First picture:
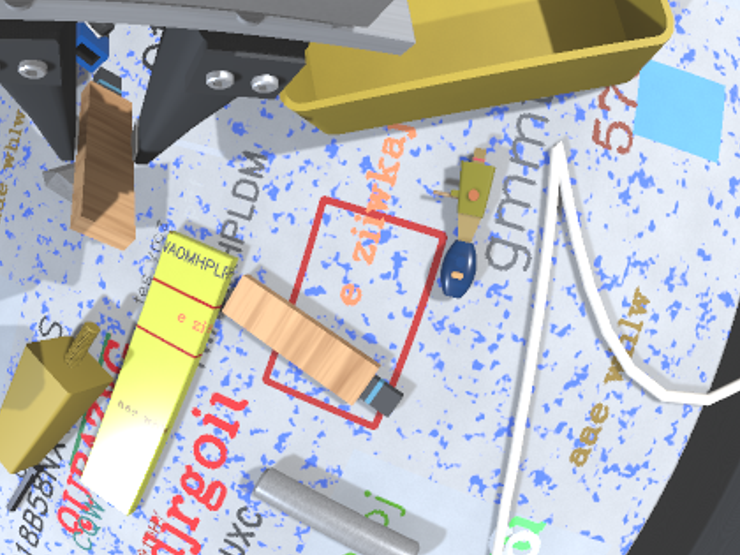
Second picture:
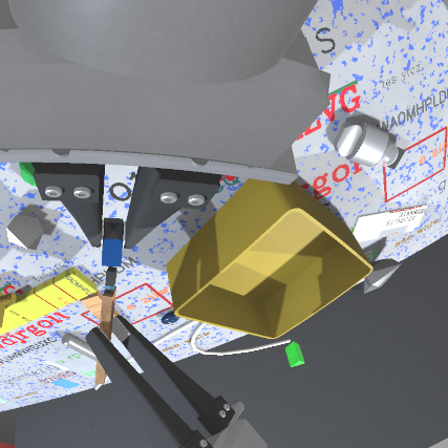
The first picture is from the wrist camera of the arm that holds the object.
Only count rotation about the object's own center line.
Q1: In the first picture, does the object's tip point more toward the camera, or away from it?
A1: Away

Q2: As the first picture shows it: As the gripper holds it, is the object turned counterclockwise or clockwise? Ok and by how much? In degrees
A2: Clockwise, 29°

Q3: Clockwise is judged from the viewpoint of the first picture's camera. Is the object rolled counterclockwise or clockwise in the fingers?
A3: Clockwise
